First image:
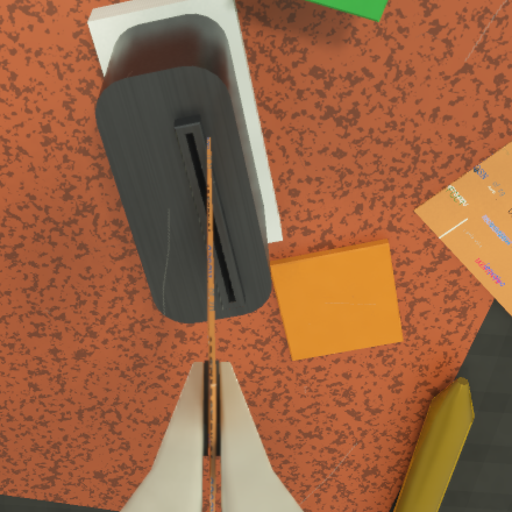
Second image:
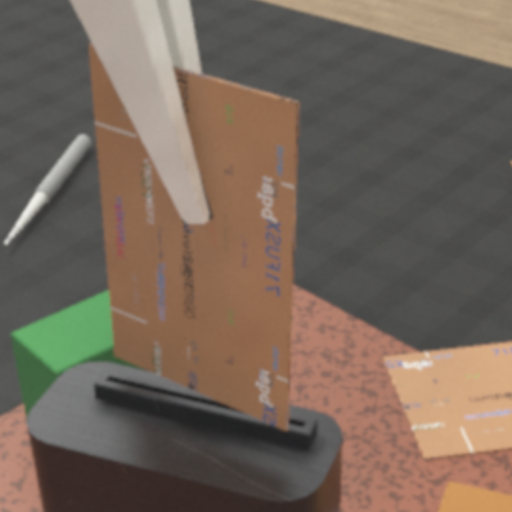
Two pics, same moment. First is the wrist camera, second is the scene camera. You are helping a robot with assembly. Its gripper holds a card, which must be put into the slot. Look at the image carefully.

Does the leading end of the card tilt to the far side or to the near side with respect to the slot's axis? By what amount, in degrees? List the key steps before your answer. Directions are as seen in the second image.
Leading end at (197, 391)
50 mm back along its center line: (193, 220)
If it were straight, that would be at (186, 220)
The difference has a component of 0.4 px to the near side
At about 2.21 px/mm, that's 0.4 / 2.21 = 0.2 mm
Its back end leans asin(0.2 / 50) = 0° that way
Final answer: 0 degrees
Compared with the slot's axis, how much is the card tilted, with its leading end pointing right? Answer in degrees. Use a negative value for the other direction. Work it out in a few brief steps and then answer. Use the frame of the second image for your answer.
Leading end at (197, 391)
50 mm back along its center line: (193, 220)
If it were straight, that would be at (186, 220)
The difference has a component of 6.2 px right
At about 4.38 px/mm, that's 6.2 / 4.38 = 1.4 mm
Its back end leans asin(1.4 / 50) = 2° that way, so its leading end points left
Final answer: -2
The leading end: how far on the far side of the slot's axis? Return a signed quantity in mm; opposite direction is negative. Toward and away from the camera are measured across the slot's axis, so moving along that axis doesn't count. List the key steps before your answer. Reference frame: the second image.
The second image: leading end at (197, 391), slot at (203, 400)
The first image: leading end at (208, 227), slot at (212, 223)
Let g be the gap along the axis, d the offset away from the second image's camera, and s the offset to the right in the second image
s ≈ -1.2 mm
In the second image it looks 2.4 mm out along the axis: 0.78 g + 0.63 d = 2.4
In the first image it looks 1.0 mm out along the axis: 0.53 g - 0.53 d + 0.66 s = 1.0
Solving: g = 3.2 mm, d = -0.2 mm
Final answer: -0.2
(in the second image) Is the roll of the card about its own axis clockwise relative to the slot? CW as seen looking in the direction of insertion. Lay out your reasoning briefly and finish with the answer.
Across its leading end, its midline runs from (119, 357) to (282, 428)
Matched to the slot, that would run from (108, 368) to (292, 415)
So it's rolled about 12° clockwise
Final answer: Yes
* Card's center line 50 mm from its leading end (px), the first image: (210, 355)
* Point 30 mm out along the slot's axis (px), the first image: (211, 289)
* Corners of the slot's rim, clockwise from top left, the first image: (185, 136), (192, 134), (235, 300), (228, 301)
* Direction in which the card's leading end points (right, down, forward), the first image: [-0.01, -0.54, 0.84]
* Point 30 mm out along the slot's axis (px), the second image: (197, 303)
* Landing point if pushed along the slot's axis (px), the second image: (198, 401)
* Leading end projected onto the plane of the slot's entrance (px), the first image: (209, 220)
